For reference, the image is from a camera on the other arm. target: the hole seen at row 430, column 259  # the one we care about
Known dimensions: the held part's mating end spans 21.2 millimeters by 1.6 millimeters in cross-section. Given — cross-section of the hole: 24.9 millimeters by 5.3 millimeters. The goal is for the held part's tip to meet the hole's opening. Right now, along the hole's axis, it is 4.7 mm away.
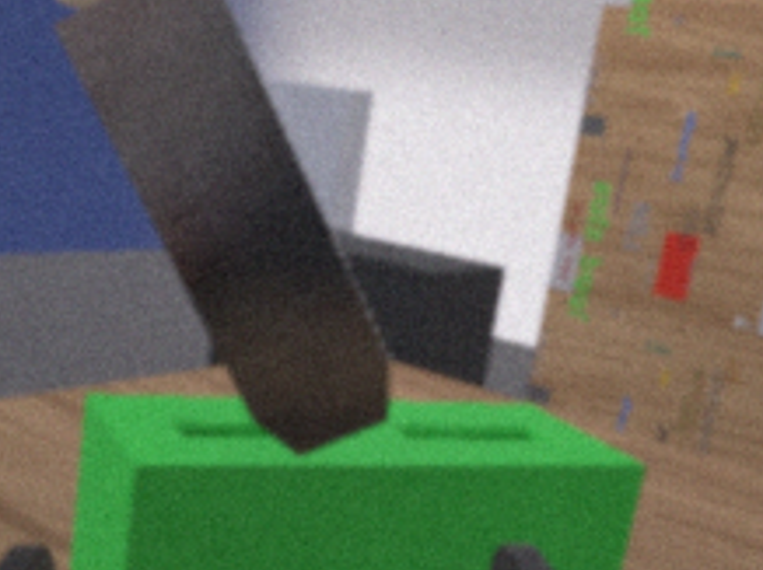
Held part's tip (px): (343, 438)
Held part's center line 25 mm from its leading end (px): (268, 280)
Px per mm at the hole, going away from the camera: 1.9
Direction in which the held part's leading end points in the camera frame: [0.43, 0.86, 0.26]
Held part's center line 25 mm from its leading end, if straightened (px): (370, 263)
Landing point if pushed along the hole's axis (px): (338, 469)

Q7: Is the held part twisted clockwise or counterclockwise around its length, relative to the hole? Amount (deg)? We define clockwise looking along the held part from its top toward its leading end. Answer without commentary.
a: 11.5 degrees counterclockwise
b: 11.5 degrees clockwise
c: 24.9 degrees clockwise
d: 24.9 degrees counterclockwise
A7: c

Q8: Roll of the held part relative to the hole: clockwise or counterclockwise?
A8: Clockwise

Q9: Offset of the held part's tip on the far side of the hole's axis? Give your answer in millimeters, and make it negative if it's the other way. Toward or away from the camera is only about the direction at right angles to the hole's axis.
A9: -13.4

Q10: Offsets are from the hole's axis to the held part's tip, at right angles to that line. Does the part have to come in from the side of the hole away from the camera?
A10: No

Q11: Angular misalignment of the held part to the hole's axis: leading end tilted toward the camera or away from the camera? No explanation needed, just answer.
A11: Away

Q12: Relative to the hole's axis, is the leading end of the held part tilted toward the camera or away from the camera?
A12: Away

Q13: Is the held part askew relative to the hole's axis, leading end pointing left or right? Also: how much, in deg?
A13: Right, 32.4 degrees

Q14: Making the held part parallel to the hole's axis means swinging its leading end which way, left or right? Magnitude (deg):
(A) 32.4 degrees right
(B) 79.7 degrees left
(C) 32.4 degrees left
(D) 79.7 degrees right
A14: C
